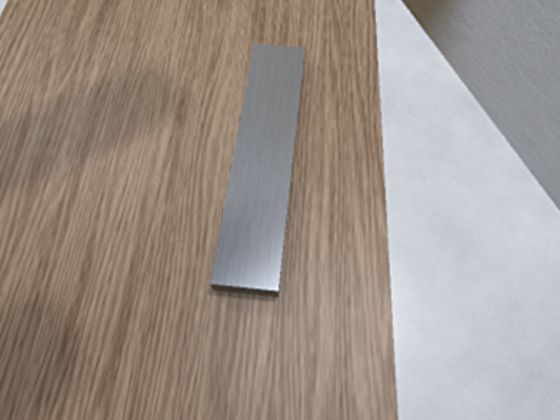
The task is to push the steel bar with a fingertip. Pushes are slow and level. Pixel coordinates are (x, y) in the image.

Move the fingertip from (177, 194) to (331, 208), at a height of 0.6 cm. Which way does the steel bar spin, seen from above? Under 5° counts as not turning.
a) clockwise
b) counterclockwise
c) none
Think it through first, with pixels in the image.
In the image, it goes mostly right.
The center of mass is at (264, 154).
The push's line passes below the center of mass.
Pushing right, below the center of mass, turns it counterclockwise.
Answer: b
